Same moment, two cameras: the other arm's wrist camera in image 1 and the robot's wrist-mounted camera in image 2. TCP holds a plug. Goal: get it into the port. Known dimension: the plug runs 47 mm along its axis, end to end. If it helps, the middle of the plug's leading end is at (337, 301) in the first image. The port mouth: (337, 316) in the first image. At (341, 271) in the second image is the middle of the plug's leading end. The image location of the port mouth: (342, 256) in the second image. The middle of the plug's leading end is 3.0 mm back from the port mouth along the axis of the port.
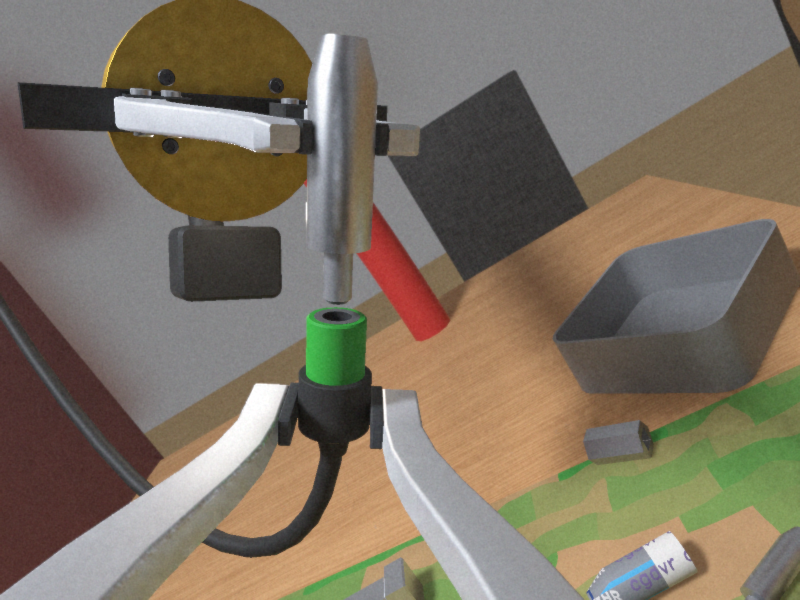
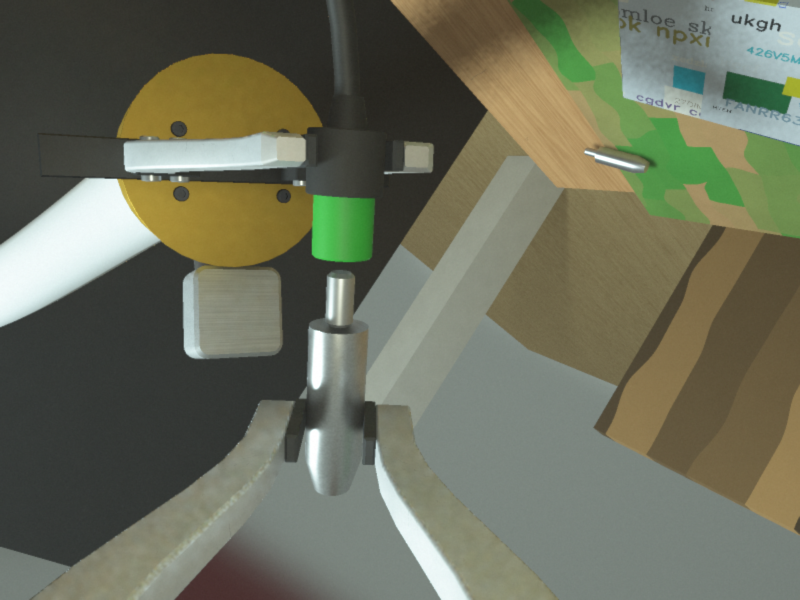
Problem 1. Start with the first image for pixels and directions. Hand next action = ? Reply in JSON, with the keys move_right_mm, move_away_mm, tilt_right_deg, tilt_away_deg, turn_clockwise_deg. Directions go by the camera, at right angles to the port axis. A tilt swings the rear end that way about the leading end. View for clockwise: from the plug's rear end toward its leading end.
{"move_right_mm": 0.0, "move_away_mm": -0.1, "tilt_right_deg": 0, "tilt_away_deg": 0, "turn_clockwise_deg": 0}
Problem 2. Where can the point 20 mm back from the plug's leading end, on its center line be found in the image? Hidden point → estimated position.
(340, 197)
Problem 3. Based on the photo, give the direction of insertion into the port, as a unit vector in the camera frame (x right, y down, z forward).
[-0.06, 0.95, 0.31]
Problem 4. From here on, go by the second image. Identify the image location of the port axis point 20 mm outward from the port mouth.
(338, 353)
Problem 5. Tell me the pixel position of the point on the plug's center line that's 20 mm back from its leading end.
(337, 367)
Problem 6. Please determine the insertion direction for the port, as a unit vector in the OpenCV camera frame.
[0.06, -0.97, -0.23]
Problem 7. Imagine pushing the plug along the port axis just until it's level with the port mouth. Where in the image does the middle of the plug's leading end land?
(341, 256)
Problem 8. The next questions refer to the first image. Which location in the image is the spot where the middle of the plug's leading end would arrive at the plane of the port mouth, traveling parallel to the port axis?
(337, 316)
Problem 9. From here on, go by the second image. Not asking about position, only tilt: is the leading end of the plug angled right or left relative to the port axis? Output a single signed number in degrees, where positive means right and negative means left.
0.2
